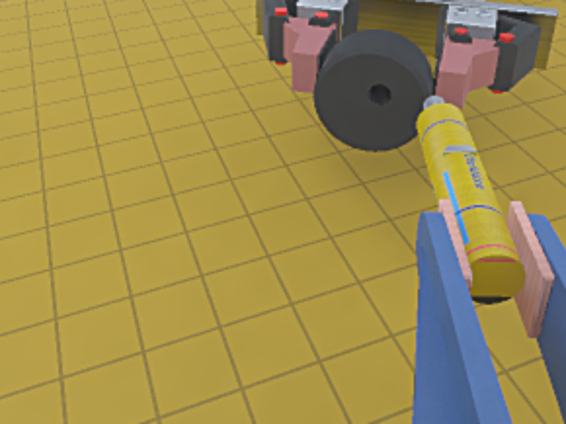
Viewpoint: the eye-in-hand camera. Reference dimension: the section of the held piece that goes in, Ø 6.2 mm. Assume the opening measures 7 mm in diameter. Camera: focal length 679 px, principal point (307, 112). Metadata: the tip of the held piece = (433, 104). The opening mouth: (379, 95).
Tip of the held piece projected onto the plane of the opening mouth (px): (434, 96)
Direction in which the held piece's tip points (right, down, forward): [0.00, -0.49, 0.87]
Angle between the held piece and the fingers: 0°
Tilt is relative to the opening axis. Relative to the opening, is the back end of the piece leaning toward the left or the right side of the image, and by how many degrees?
Toward the right side, 12 degrees
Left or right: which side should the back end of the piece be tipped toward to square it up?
Left
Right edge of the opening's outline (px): (391, 97)
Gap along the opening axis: 0.005 m
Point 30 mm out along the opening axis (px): (365, 145)
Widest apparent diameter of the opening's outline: 23 px
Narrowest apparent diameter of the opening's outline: 20 px
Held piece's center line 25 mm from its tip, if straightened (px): (428, 149)
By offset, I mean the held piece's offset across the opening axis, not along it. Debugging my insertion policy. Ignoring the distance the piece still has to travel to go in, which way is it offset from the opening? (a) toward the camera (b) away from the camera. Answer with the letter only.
a
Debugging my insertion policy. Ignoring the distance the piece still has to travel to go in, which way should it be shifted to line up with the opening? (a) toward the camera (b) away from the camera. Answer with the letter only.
b
